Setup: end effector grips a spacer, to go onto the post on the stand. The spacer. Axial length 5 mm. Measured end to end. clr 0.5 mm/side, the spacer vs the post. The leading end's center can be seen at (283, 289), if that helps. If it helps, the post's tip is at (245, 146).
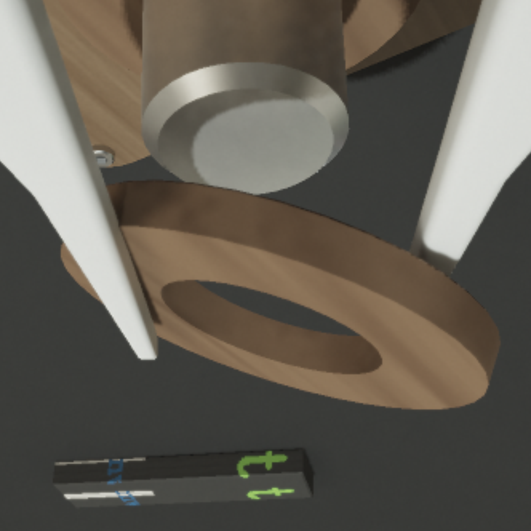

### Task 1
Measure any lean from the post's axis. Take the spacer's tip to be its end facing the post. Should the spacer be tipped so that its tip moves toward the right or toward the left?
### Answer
Its tip should move toward the left.

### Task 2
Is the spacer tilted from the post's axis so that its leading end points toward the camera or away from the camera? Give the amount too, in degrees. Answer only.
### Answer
Toward, 8.9°

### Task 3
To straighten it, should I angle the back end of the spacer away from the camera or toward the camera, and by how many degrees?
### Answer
Toward the camera, 8.9 degrees

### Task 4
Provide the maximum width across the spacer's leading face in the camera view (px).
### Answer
445 px

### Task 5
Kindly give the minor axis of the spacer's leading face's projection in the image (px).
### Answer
140 px

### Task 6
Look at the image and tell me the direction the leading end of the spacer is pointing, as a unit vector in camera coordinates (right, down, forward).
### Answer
[0.31, -0.94, 0.15]

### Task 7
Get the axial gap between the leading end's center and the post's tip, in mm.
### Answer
19.9 mm

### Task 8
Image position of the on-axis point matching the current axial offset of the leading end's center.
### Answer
(249, 293)

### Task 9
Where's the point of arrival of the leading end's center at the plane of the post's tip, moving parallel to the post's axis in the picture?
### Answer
(278, 142)
